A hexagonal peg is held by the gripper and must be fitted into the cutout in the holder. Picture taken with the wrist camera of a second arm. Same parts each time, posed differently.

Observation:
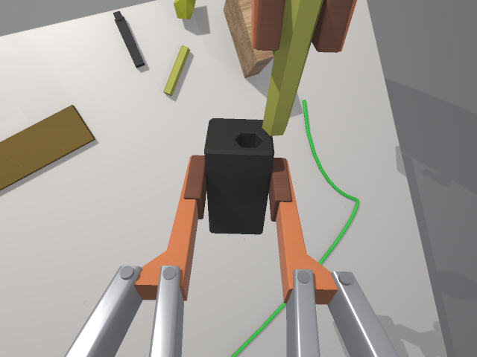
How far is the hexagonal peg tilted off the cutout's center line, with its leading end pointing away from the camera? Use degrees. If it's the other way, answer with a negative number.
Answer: 19
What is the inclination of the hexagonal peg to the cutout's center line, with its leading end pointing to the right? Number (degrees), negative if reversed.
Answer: -2
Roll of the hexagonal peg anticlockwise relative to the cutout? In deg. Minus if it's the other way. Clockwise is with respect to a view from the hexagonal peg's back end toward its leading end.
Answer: 8

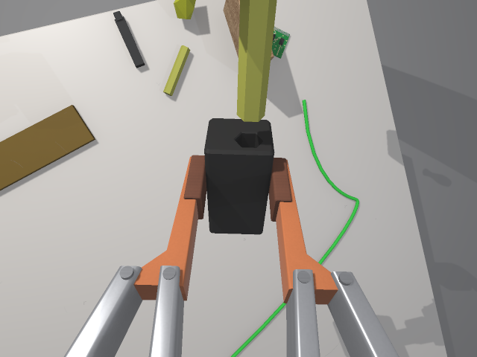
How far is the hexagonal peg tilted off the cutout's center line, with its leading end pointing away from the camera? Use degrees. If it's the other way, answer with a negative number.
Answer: 0
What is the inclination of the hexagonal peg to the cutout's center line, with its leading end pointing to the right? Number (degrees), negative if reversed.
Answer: 0
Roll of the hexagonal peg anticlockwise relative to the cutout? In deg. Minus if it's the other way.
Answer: 0

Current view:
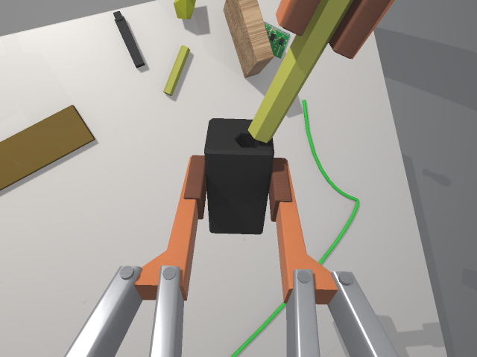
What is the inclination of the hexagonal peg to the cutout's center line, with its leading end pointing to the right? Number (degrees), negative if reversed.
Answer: -20
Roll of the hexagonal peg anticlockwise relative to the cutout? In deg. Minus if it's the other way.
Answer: 0

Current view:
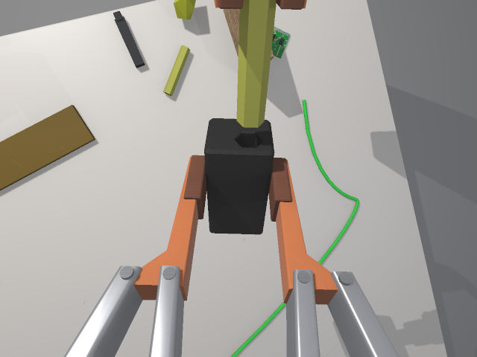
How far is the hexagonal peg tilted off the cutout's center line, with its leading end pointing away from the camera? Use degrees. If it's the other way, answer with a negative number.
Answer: 0
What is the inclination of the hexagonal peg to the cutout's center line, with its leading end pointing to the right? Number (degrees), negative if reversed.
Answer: 0
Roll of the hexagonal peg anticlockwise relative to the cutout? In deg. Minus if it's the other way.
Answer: 0

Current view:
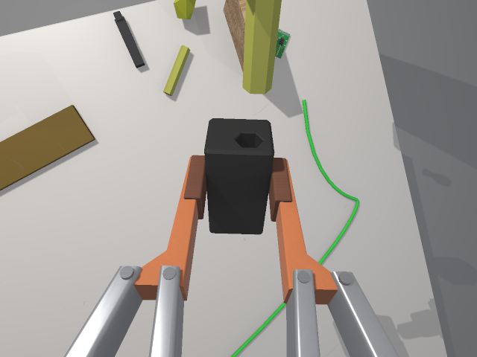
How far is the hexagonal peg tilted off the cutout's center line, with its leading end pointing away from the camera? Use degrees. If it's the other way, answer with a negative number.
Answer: 0
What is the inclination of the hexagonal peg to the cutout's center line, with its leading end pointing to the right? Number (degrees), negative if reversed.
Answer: 0
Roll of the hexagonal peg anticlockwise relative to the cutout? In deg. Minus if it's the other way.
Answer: 0

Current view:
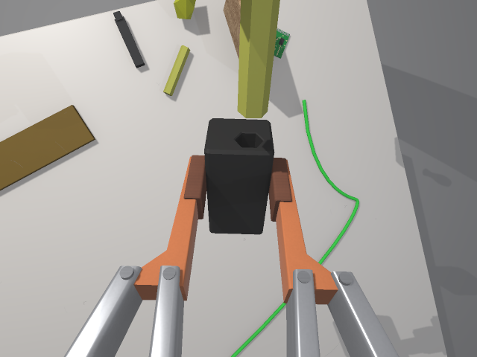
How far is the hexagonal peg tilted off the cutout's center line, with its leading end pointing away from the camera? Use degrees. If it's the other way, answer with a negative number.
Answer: 0
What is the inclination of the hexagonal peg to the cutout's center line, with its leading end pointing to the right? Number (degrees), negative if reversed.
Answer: 0
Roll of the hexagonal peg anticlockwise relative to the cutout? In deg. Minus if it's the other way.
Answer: 2

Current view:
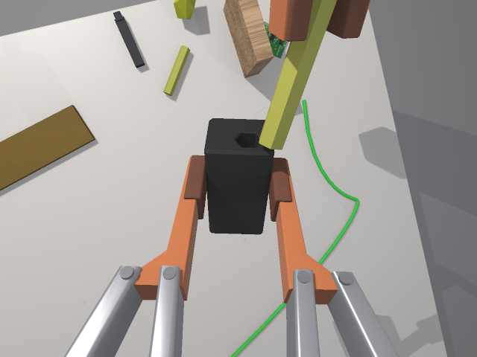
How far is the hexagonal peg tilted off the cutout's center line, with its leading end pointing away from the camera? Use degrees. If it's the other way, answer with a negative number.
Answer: -16
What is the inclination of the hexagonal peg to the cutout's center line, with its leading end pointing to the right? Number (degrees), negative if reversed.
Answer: -12
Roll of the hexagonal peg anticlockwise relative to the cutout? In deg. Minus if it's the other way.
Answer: 23
